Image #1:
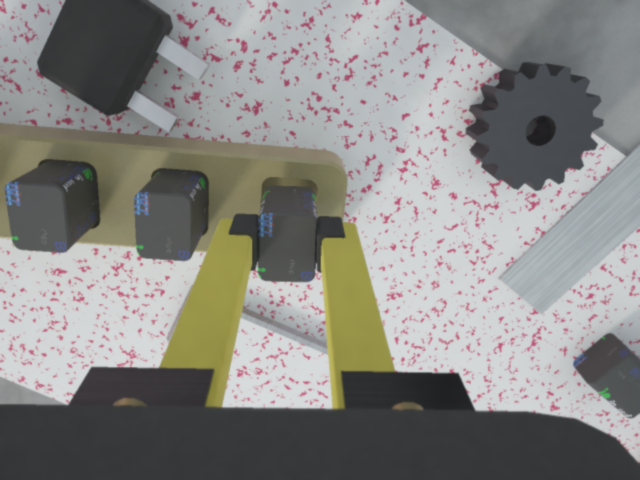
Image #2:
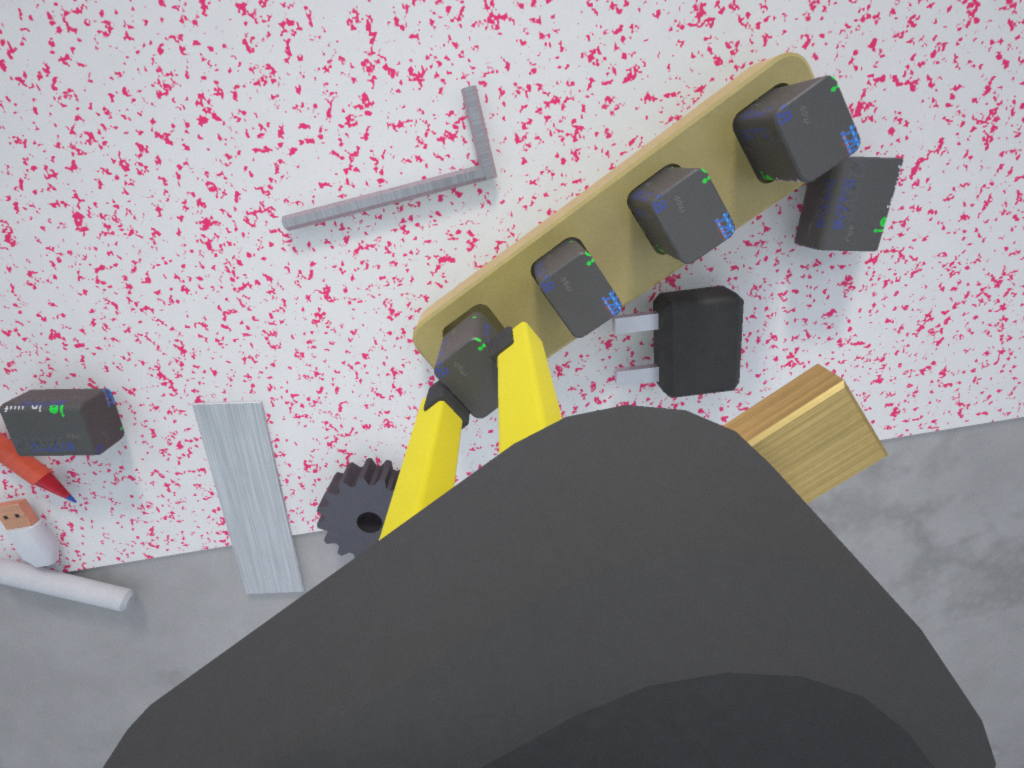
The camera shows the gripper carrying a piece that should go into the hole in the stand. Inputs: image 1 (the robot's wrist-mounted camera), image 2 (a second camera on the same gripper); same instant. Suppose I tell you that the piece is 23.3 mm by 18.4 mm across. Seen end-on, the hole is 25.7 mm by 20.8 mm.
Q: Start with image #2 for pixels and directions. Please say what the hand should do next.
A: Turn the piece 3 degrees clockwise, as seen from its back end. Then push it straight in.
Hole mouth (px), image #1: [288, 211]
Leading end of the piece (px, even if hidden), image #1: [289, 216]
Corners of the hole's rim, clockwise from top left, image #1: [261, 175], [318, 180], [312, 245], [258, 241]
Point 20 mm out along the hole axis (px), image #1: [286, 230]
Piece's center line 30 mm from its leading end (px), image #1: [287, 248]
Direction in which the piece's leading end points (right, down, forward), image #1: [-0.03, -0.39, 0.92]
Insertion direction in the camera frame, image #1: [-0.03, -0.39, 0.92]
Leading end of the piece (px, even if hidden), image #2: [479, 347]
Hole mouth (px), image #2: [481, 343]
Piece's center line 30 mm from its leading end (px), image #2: [477, 379]
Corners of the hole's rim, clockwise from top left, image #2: [437, 332], [482, 299], [524, 353], [480, 384]
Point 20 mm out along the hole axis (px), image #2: [480, 361]
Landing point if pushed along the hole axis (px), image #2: [479, 343]
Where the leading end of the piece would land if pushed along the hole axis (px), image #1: [289, 211]
